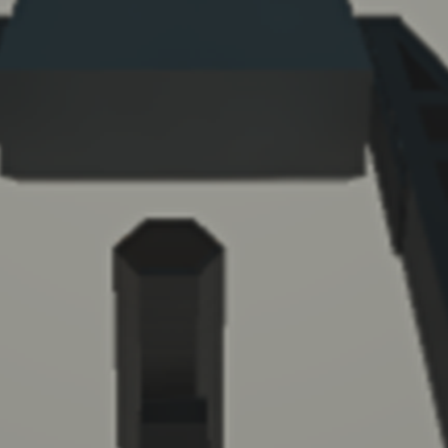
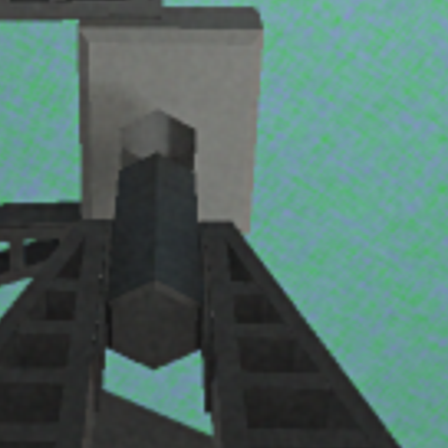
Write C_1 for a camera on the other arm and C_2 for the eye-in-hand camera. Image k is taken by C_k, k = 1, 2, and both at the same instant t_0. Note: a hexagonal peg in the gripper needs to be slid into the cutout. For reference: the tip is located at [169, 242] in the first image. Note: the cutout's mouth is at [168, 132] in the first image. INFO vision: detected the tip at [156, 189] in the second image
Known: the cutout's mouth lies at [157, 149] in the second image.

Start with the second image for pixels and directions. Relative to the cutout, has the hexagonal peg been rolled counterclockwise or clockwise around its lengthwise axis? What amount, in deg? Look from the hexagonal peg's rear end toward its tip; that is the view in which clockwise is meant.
0°
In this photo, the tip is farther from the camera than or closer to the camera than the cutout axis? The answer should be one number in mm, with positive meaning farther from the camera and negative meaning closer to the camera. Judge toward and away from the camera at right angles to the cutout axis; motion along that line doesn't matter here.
0.0
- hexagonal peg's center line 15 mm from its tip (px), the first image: [169, 330]
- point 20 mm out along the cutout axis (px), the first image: [169, 257]
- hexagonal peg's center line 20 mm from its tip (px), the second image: [155, 244]
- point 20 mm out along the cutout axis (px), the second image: [156, 195]
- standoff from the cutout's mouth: 17.4 mm
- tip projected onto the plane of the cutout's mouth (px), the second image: [157, 149]
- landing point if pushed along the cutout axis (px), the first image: [168, 132]
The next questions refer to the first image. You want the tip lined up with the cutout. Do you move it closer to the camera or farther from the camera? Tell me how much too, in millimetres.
0.0 mm
